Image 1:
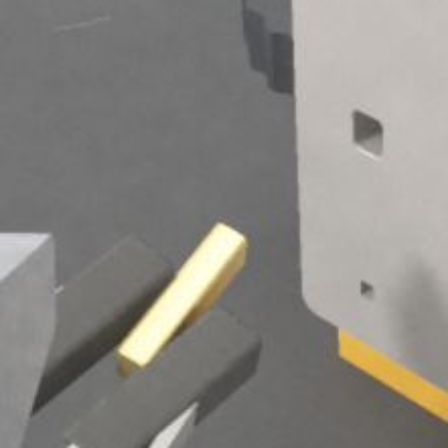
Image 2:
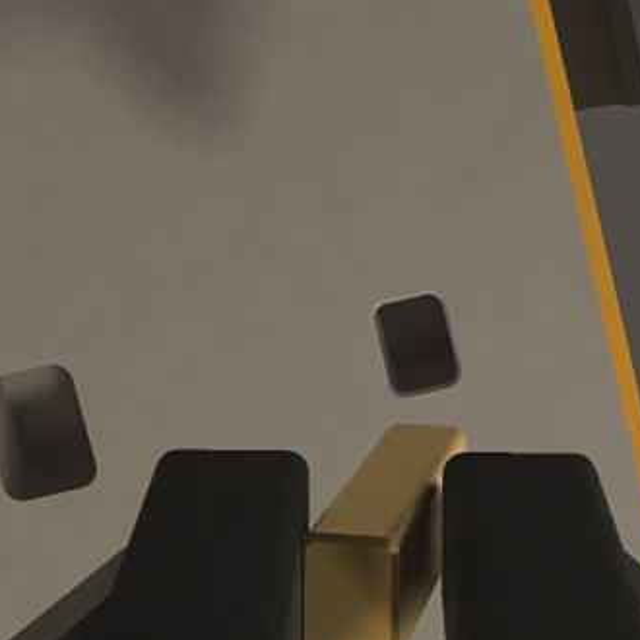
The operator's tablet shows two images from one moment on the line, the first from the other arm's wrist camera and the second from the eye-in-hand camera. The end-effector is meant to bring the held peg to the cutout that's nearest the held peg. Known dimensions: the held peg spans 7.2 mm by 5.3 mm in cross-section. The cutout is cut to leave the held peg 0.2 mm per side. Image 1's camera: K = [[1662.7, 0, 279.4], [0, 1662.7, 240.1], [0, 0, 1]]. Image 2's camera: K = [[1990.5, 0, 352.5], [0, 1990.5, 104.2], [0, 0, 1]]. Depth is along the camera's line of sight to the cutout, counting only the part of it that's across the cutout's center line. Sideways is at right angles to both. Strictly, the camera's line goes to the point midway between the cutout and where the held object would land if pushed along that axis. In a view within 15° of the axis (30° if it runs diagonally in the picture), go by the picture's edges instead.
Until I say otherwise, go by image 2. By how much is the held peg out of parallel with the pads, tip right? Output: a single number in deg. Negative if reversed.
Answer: 10
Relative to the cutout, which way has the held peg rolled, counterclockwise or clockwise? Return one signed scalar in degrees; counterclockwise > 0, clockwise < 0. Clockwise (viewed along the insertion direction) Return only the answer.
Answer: -14
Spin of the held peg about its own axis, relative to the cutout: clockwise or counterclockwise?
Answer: Clockwise
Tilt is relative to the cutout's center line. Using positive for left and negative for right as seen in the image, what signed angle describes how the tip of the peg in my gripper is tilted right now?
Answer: -10°
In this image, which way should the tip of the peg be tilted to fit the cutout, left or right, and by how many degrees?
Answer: Left, 10 degrees
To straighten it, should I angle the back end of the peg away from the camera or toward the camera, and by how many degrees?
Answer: Away from the camera, 6 degrees
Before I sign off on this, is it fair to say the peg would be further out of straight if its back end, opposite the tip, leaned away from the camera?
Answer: No
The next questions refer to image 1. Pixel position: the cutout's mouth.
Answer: (367, 135)
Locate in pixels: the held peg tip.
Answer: (232, 242)
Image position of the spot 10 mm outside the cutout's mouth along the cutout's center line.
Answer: (325, 168)
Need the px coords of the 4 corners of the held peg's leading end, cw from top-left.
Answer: (218, 219), (249, 237), (245, 264), (215, 247)
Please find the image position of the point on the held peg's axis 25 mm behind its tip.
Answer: (133, 366)
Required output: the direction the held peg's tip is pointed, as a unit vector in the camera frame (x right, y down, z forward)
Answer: [0.53, -0.68, 0.51]
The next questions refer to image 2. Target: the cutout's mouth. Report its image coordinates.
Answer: (415, 344)
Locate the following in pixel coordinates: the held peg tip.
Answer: (425, 479)
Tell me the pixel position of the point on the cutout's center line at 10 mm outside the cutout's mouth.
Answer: (419, 381)
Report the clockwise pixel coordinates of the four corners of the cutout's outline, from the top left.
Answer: (370, 308), (439, 291), (460, 381), (392, 397)
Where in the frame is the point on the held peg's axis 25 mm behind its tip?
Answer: (350, 601)
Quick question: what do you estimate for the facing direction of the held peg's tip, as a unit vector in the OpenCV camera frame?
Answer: [0.19, -0.07, 0.98]
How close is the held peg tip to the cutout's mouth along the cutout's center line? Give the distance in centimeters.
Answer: 3.1 cm
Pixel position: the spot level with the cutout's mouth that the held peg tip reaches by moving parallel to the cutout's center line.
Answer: (414, 345)
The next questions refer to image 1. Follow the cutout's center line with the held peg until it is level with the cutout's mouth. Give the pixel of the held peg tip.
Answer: (368, 135)
